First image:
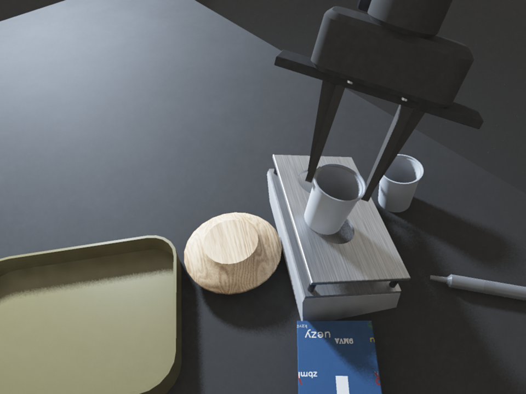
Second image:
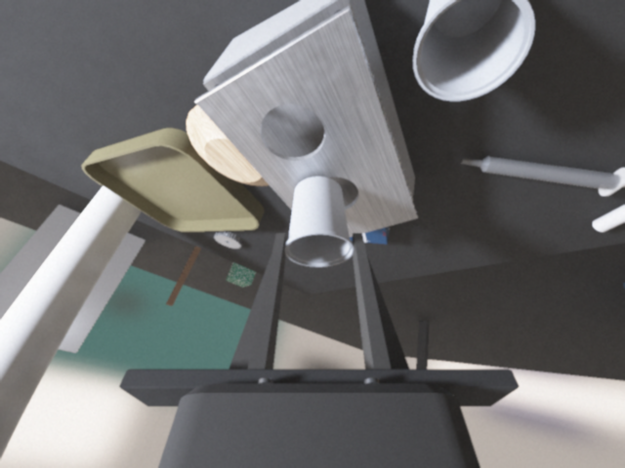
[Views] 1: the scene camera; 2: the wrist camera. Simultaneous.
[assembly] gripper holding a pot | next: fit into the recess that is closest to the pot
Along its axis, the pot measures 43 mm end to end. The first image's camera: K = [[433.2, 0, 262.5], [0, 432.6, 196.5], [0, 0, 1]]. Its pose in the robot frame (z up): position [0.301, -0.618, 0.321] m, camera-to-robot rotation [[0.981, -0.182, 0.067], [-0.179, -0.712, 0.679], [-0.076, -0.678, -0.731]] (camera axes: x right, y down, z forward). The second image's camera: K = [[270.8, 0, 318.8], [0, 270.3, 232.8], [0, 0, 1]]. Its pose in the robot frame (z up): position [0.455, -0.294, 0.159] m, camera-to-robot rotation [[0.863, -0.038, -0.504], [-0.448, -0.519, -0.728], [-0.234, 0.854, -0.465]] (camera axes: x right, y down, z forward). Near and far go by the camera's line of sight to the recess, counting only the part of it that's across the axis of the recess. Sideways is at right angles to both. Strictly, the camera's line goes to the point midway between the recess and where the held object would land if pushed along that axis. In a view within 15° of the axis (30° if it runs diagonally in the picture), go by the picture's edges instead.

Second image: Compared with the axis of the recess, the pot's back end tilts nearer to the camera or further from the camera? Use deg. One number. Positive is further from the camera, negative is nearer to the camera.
3
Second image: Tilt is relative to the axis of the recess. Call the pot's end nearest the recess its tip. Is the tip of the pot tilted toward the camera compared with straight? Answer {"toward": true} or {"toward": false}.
{"toward": true}
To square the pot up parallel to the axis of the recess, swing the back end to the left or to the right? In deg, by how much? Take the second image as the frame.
0°
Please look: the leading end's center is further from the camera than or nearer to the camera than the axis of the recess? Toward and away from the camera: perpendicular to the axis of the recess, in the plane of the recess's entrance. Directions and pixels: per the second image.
nearer
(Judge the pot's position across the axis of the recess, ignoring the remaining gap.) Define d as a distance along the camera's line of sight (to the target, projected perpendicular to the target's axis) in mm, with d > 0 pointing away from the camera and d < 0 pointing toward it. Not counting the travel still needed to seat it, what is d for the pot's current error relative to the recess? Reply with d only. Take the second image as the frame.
-4.0
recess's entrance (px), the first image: (333, 227)
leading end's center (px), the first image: (323, 219)
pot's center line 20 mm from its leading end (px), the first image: (330, 202)
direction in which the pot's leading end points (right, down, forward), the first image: [-0.18, 0.66, 0.72]
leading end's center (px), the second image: (318, 193)
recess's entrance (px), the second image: (333, 196)
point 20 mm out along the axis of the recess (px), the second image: (334, 219)
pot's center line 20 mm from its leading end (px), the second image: (318, 218)
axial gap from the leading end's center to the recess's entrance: 1.0 mm
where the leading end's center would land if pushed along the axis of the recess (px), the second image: (318, 192)
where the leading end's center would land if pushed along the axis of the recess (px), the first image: (322, 220)
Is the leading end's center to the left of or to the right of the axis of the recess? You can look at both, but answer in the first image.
left
